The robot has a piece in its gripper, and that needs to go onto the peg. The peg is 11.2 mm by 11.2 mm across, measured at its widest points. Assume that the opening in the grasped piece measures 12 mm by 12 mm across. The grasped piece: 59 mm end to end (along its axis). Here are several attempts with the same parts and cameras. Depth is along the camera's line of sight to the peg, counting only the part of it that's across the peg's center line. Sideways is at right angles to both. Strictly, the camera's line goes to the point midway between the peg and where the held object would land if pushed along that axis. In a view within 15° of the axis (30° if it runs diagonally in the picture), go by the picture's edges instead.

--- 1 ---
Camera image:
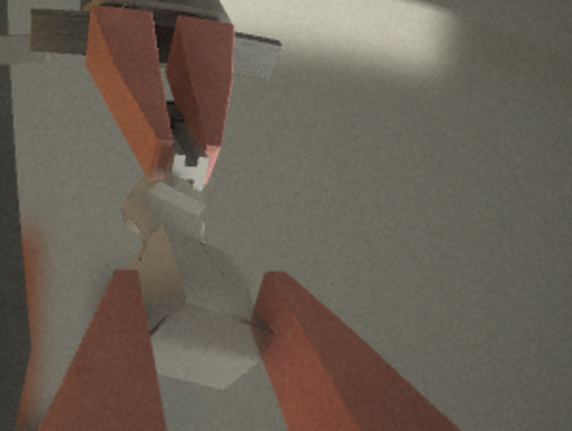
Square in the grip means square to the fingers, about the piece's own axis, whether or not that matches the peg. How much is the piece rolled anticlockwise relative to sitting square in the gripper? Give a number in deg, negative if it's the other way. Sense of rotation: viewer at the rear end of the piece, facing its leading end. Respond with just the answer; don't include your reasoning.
-28
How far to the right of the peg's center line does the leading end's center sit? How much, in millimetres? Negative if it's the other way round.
-11.8
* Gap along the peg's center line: 4.1 mm

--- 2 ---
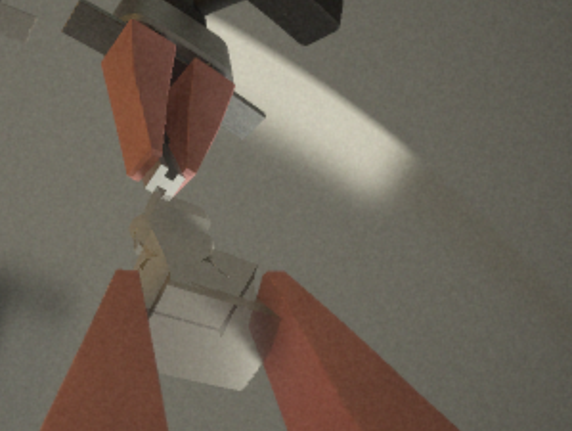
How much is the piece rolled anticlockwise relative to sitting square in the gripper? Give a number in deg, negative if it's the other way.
-17
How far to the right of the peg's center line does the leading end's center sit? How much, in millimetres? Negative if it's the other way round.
-4.0
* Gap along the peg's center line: 29.2 mm

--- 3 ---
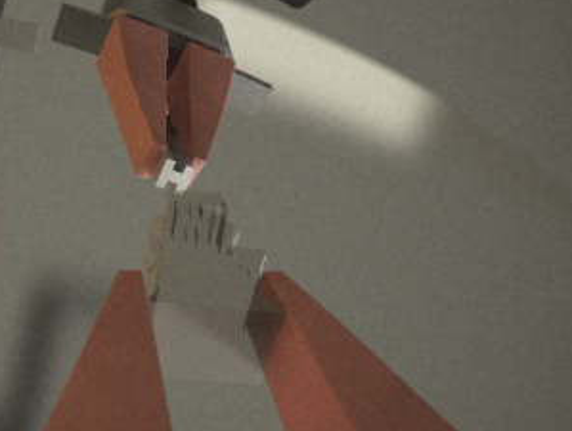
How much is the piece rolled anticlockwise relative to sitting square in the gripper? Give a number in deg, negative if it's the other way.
0
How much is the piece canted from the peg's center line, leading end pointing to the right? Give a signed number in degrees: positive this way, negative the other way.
8
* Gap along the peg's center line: 24.9 mm

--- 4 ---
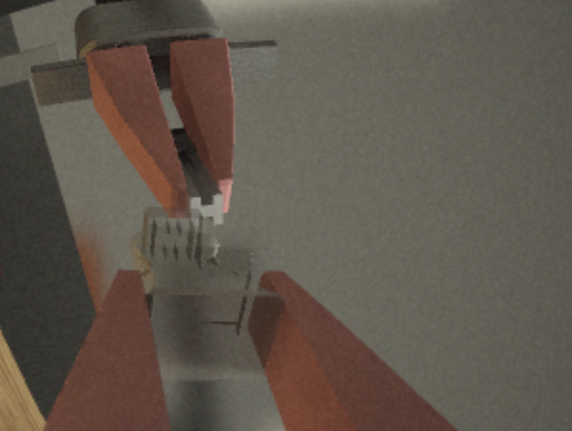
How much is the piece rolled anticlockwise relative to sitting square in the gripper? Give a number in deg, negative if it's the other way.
0
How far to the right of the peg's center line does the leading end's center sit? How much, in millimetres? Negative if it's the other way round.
-14.3
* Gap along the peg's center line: 5.5 mm

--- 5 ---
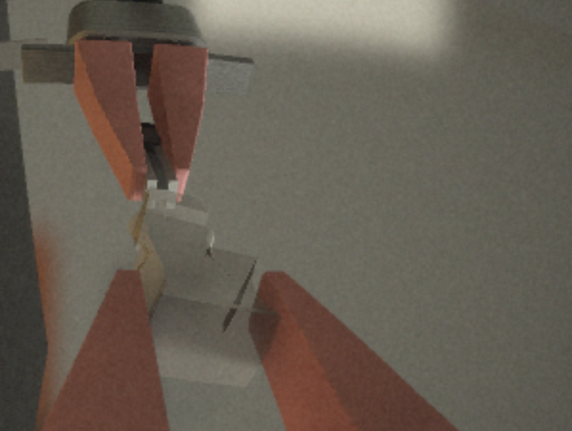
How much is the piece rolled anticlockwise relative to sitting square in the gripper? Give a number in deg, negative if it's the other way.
-13
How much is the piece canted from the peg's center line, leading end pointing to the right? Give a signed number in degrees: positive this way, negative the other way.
0
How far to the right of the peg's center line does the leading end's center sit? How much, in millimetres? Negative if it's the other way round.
-0.9
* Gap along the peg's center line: 21.5 mm

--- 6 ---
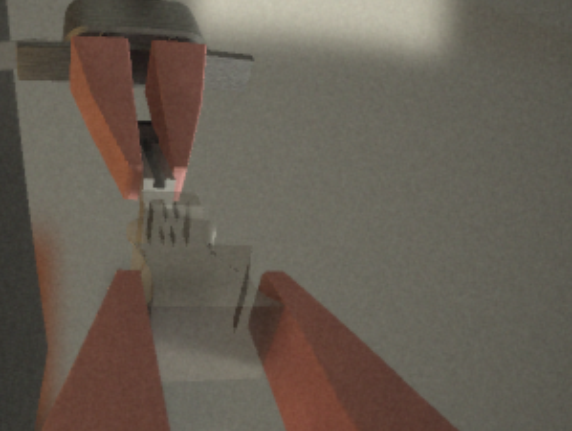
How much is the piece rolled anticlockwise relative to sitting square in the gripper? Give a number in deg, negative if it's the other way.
0
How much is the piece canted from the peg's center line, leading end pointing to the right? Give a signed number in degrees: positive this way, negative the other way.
0
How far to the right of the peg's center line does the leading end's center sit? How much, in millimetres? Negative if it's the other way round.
0.0
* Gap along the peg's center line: 17.6 mm

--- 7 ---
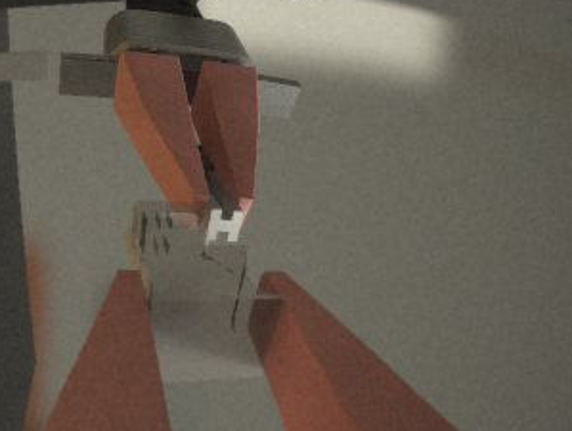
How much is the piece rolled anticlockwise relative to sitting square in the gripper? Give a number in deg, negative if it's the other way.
0
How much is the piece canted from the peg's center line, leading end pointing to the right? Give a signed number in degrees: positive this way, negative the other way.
-3
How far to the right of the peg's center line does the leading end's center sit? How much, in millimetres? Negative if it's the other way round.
-19.6
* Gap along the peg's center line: 2.0 mm

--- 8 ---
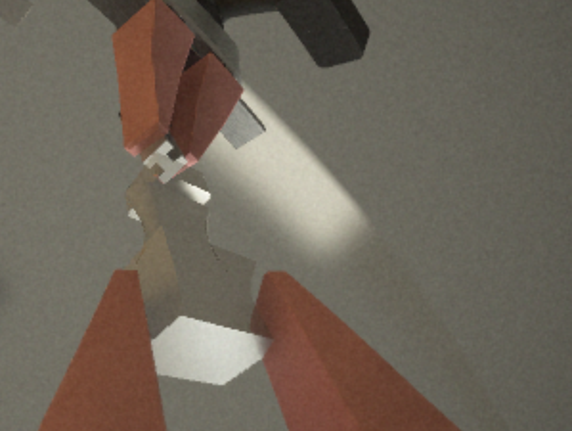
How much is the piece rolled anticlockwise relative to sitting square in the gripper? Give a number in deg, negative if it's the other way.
-25
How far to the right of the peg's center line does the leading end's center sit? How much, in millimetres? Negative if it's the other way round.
-3.2
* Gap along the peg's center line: 20.0 mm
